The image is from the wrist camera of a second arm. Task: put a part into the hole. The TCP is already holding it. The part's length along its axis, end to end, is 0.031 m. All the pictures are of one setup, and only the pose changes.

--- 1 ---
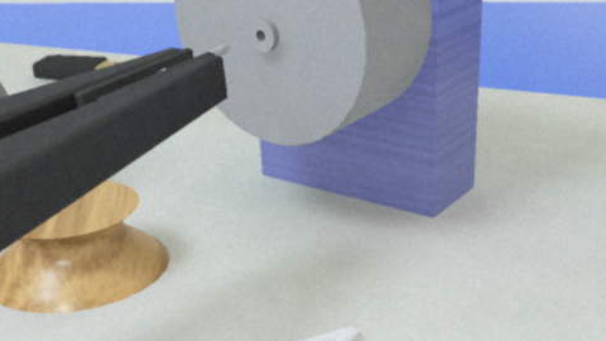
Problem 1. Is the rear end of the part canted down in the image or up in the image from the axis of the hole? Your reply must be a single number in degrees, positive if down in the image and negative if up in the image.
4.6
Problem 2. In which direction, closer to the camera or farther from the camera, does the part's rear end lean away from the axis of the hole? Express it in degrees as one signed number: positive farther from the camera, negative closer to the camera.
-11.9

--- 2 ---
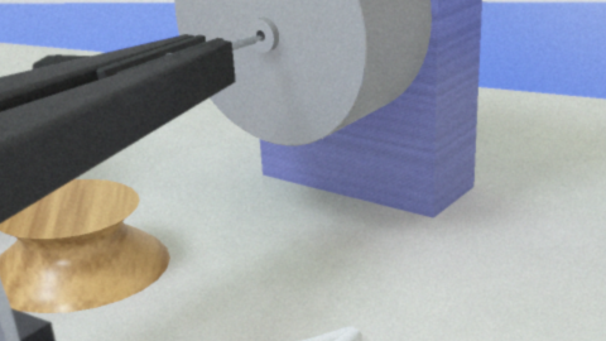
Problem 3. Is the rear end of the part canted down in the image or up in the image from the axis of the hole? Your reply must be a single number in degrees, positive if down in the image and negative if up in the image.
-1.6
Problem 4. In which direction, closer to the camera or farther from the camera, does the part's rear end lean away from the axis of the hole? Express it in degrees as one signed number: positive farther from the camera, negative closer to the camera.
4.1

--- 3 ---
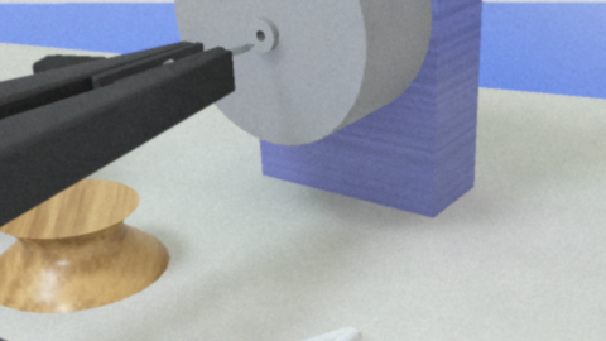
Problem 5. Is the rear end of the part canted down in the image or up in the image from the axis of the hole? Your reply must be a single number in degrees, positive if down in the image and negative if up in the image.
-1.3
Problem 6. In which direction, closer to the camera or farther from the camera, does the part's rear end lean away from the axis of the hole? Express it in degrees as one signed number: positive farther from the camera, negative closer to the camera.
-0.5

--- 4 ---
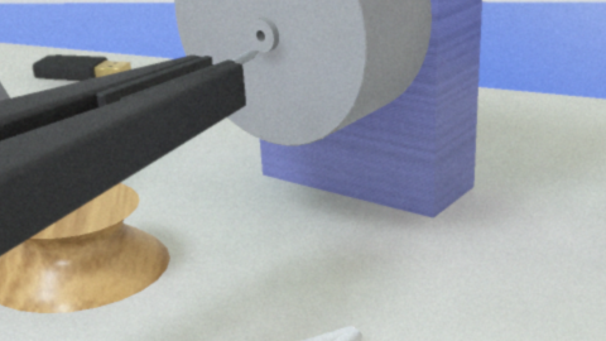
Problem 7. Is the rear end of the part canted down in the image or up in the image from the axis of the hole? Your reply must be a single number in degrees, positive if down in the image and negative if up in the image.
4.7
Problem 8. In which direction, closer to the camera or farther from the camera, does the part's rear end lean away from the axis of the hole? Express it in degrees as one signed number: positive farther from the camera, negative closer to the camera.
-1.7

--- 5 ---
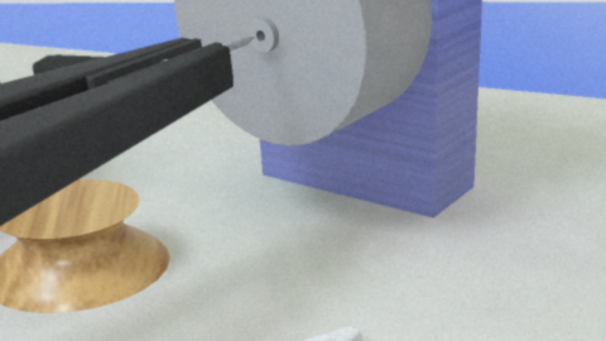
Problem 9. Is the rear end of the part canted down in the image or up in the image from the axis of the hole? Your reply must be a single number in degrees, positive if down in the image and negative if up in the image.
1.3
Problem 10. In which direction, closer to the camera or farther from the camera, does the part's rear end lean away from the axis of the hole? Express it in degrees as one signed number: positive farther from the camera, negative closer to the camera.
2.6

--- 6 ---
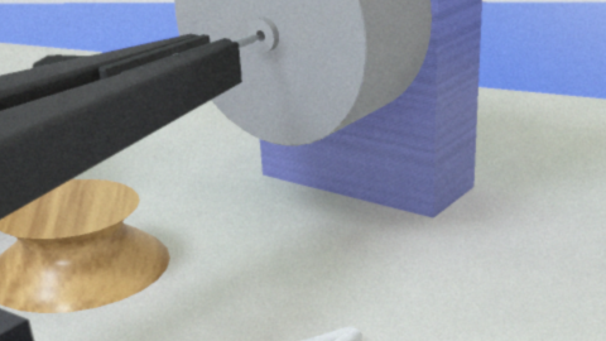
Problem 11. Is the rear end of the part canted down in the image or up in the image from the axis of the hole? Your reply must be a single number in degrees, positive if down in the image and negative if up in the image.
0.0
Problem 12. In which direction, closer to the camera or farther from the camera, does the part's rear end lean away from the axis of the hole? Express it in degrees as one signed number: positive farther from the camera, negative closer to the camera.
0.0

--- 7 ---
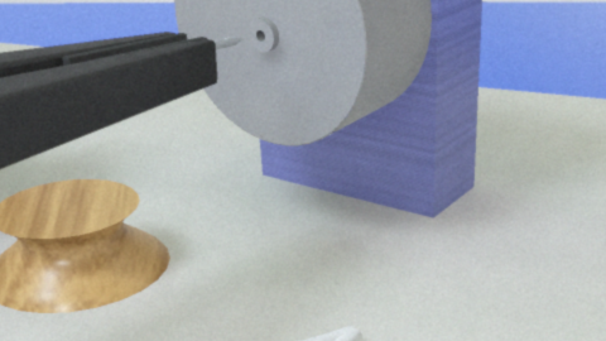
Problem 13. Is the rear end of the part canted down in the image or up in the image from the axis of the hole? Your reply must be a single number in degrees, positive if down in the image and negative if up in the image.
-4.0
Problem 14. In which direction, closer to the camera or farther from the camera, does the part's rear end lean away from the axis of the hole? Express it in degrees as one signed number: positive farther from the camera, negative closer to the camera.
1.4
